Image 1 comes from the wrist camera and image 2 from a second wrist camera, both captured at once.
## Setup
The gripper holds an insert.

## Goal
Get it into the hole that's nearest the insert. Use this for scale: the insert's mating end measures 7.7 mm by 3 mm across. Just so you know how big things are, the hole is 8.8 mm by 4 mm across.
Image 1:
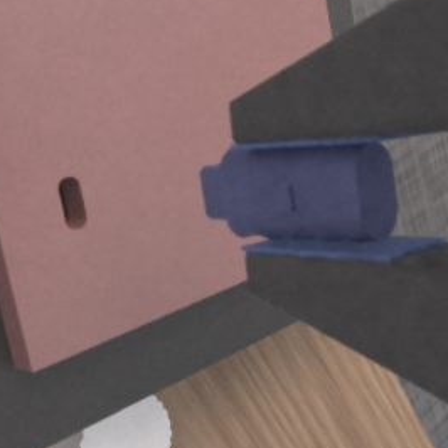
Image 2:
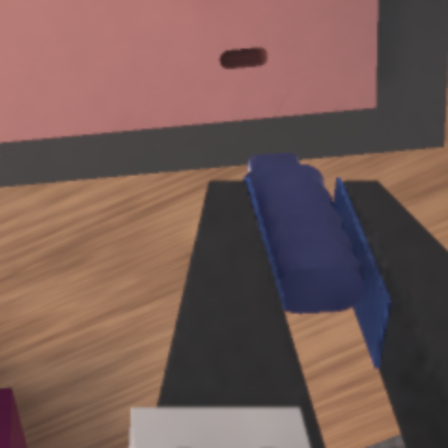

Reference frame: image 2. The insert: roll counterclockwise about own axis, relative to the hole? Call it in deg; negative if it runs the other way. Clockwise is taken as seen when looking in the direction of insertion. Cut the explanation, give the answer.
-2
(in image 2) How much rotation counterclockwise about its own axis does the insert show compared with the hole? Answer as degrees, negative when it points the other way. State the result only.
-2
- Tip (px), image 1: (210, 192)
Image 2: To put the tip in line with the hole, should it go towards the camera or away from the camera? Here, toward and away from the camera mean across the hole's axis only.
Away
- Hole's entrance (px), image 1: (72, 203)
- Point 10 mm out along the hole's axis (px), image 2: (254, 88)
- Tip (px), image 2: (272, 161)
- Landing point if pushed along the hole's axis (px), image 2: (235, 48)
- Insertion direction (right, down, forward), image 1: [-0.71, 0.00, 0.70]
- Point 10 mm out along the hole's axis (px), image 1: (106, 204)
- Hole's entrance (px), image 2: (243, 58)
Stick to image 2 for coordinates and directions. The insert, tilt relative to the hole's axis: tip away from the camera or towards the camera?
Away
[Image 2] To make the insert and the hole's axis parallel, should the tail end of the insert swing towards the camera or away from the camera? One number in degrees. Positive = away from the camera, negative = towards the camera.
+3
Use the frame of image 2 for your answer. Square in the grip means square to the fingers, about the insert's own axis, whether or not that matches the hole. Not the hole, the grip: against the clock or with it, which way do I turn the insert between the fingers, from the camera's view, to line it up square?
with
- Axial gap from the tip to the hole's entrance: 33 mm
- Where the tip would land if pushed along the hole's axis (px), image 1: (82, 192)
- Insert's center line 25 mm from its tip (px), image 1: (351, 191)
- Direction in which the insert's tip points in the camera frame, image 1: [-0.75, 0.00, 0.67]
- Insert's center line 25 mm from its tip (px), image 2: (312, 270)
